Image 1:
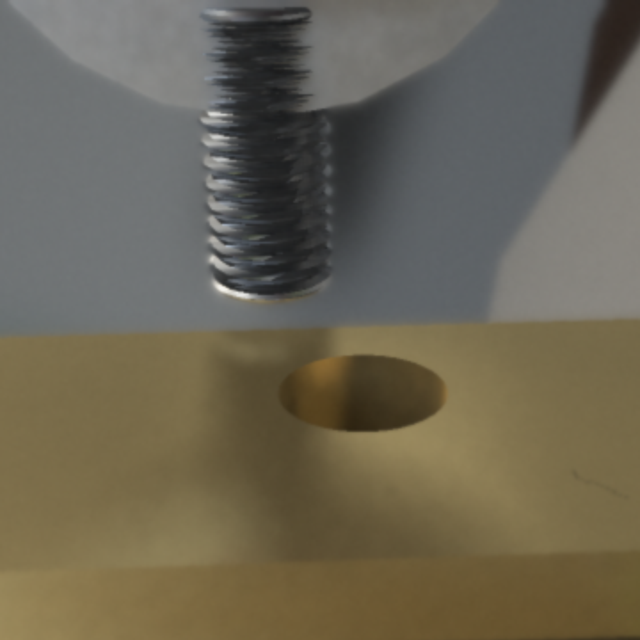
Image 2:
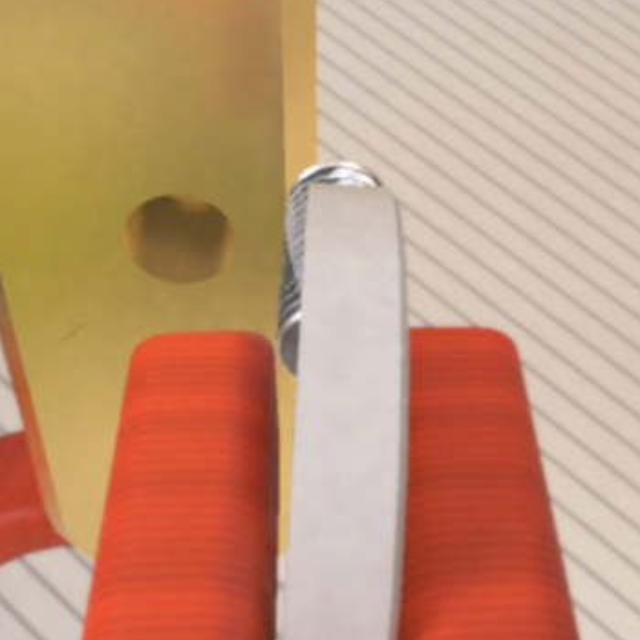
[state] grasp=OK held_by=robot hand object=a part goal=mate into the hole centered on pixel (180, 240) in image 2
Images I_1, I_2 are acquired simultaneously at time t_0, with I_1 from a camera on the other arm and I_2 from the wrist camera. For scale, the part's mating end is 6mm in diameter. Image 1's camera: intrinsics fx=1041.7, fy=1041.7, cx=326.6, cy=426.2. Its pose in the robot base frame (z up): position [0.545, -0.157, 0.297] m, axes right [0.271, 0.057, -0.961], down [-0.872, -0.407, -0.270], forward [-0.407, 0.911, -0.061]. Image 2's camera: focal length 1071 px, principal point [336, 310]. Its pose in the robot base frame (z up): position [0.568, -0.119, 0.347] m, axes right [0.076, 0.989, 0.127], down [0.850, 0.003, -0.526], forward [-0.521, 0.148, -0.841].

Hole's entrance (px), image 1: [362, 390]
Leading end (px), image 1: [271, 280]
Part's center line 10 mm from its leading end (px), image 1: [261, 62]
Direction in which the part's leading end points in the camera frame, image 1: [0.01, 0.86, 0.52]
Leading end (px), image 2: [338, 200]
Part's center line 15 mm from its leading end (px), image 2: [334, 387]
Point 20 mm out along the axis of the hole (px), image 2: [142, 505]
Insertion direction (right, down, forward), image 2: [-0.02, -0.66, 0.75]
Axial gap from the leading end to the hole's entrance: 1 mm
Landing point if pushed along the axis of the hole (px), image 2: [337, 189]
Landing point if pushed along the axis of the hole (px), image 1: [272, 303]
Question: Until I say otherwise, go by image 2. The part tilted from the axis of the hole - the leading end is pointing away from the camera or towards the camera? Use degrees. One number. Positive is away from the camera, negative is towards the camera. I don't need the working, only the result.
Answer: 0
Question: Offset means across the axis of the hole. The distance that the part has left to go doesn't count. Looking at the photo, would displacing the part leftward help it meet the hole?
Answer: Yes
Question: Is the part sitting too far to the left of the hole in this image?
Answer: No
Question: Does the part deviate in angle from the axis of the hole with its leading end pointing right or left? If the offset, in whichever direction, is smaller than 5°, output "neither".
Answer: neither
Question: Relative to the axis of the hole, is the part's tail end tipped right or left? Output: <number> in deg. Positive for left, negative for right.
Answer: 2
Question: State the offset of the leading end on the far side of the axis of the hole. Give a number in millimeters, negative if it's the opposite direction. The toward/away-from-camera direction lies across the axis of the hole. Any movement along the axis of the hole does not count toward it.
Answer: -4
